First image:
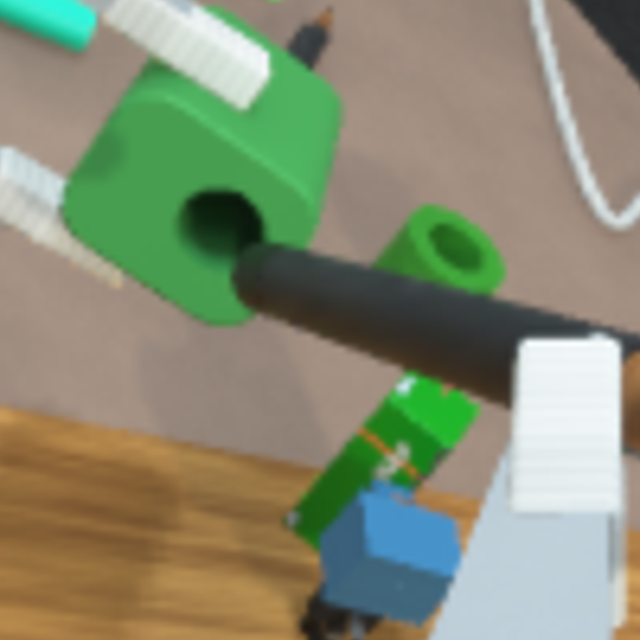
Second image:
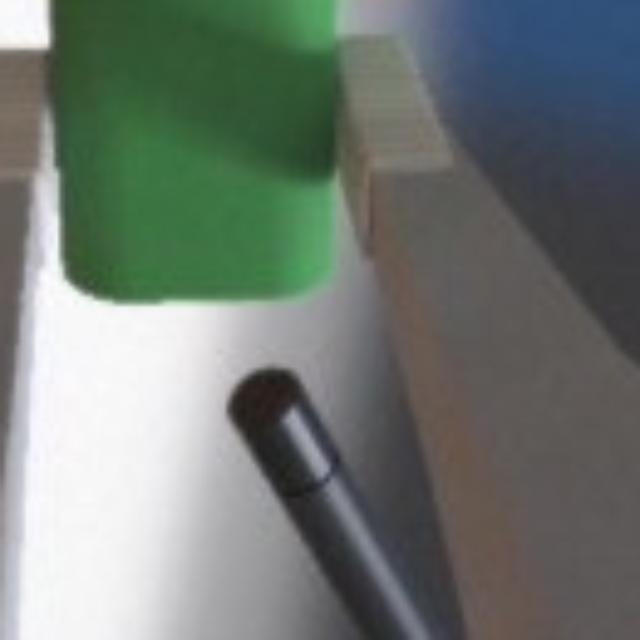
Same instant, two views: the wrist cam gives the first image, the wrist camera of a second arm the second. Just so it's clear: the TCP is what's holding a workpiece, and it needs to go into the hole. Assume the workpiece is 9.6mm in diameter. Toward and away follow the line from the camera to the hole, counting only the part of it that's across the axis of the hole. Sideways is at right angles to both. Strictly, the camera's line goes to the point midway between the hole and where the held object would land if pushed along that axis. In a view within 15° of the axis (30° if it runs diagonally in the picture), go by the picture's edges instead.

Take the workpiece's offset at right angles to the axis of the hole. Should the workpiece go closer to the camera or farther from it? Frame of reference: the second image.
Closer

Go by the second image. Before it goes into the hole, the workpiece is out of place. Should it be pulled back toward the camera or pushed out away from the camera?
Pulled back

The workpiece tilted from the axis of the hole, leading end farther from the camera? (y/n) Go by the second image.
no

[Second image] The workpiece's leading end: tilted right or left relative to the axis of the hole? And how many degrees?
left, 23°

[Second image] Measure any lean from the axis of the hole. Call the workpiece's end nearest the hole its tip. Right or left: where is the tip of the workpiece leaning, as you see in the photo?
left
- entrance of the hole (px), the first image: [220, 230]
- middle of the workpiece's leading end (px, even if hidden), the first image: [265, 277]
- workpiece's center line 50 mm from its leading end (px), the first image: [394, 318]
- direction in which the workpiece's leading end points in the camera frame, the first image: [-0.43, -0.14, 0.89]
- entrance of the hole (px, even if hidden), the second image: [195, 209]
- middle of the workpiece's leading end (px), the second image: [259, 392]
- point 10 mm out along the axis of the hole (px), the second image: [197, 291]
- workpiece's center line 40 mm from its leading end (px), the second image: [382, 601]
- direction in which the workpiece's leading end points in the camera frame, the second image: [-0.45, -0.78, -0.43]
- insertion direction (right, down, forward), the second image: [-0.04, -0.95, -0.32]
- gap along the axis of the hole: 27 mm
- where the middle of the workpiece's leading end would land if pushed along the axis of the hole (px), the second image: [259, 184]
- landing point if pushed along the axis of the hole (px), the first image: [283, 214]

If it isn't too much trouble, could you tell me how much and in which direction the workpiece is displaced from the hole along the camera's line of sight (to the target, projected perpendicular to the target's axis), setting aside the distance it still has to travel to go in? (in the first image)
5 mm toward the camera

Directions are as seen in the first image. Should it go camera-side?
No.

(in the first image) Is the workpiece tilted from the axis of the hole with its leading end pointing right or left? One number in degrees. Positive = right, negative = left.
-16

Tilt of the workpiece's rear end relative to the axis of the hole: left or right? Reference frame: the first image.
right
